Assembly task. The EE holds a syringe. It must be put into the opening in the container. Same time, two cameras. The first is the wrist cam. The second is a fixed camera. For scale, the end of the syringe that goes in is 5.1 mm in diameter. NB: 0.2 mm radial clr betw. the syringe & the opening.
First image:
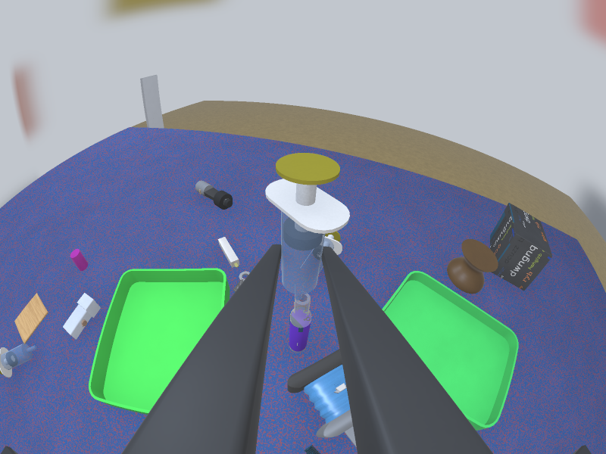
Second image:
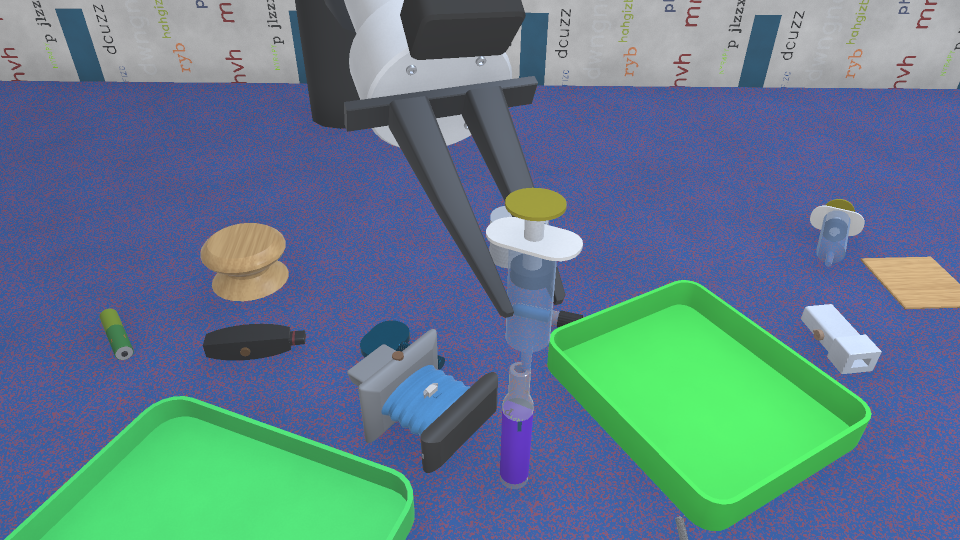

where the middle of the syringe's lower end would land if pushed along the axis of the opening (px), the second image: [525, 367]
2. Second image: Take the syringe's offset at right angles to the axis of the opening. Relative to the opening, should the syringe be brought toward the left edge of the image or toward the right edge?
It should be brought toward the left edge.
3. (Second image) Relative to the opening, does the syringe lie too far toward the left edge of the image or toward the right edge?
It lies too far toward the right edge.
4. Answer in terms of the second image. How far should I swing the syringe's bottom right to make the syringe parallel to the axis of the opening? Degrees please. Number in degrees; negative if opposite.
0
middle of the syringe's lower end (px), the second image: [525, 367]
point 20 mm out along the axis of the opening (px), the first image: [304, 277]
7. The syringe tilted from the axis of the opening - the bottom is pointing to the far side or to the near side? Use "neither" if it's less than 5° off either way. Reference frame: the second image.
neither
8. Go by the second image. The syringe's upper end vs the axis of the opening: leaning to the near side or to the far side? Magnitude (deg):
1° to the far side
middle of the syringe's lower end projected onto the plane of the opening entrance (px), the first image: [298, 297]
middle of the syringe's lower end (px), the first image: [298, 297]
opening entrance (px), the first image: [302, 297]
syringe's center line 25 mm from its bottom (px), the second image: [528, 323]
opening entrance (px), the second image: [520, 368]
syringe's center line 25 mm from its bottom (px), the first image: [300, 270]
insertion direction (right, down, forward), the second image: [-0.01, 0.81, 0.58]
